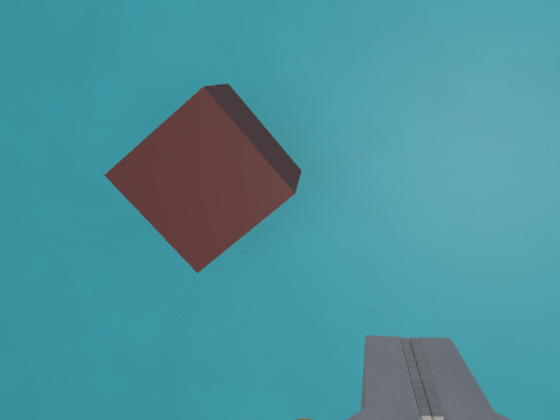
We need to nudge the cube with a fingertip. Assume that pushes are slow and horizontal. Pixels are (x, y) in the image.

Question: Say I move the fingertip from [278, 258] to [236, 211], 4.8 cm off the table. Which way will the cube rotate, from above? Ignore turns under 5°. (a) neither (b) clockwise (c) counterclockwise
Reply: a
